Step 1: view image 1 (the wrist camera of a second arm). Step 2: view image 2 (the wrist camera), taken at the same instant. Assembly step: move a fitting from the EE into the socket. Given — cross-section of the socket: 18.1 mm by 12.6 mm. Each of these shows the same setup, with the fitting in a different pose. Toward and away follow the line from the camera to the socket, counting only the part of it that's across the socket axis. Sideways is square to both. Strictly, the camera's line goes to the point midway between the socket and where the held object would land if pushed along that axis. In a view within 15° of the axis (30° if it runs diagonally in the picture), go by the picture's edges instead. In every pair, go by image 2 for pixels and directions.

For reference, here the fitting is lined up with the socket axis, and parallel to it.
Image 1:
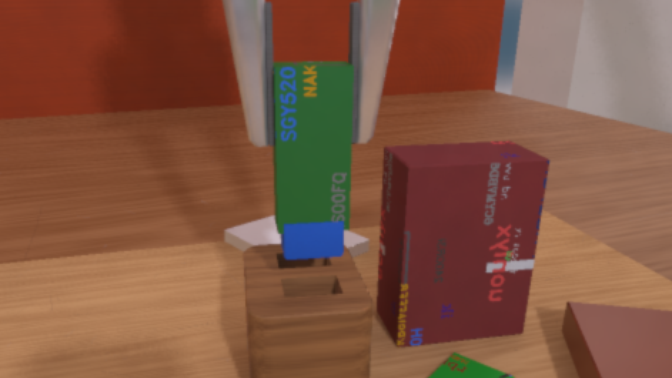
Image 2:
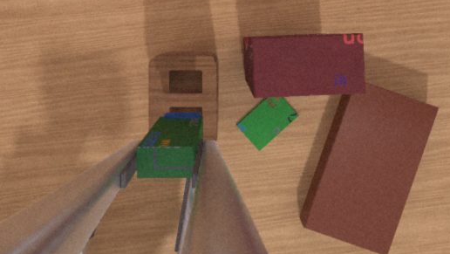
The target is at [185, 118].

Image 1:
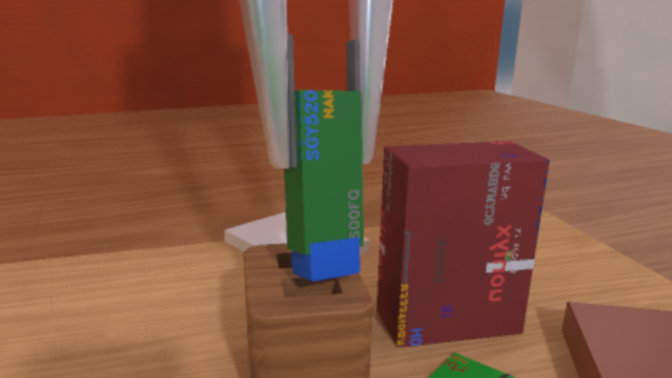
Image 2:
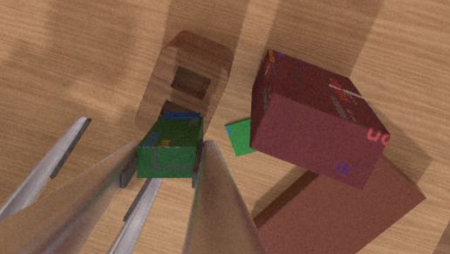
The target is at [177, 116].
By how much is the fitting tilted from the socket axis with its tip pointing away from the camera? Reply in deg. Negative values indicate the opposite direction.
14

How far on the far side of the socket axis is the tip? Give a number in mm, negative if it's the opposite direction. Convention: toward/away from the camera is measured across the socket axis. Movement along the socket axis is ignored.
0.3

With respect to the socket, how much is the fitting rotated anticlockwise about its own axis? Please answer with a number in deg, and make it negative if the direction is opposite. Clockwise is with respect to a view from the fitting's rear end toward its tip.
23
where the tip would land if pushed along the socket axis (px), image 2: [184, 120]

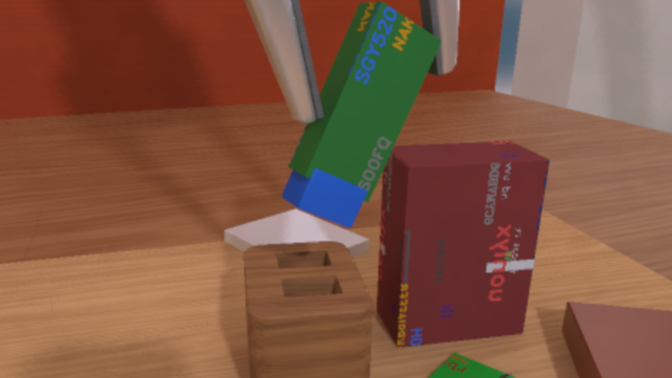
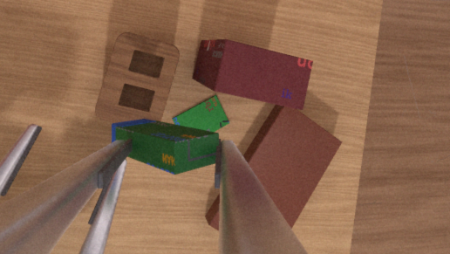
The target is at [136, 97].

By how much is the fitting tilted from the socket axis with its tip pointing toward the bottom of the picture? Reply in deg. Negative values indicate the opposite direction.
3

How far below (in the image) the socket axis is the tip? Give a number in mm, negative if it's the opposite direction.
12.9

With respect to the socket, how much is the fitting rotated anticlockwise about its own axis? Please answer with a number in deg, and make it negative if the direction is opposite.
16
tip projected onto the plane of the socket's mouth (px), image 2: [128, 120]

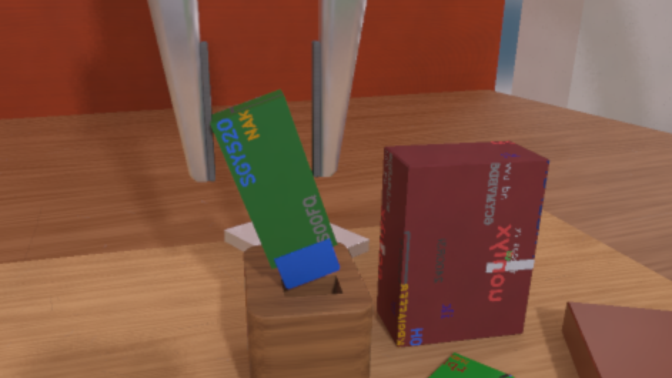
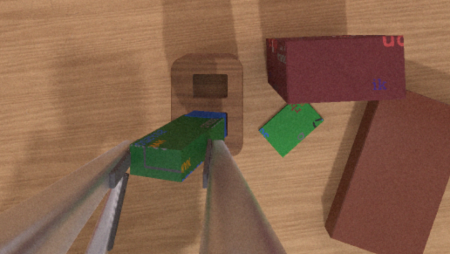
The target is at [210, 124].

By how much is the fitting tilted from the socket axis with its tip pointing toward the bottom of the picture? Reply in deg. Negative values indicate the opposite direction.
-2

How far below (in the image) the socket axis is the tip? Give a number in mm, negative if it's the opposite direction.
-1.8

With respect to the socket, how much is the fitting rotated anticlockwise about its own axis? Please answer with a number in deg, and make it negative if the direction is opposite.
0
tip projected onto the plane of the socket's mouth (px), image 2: [210, 121]
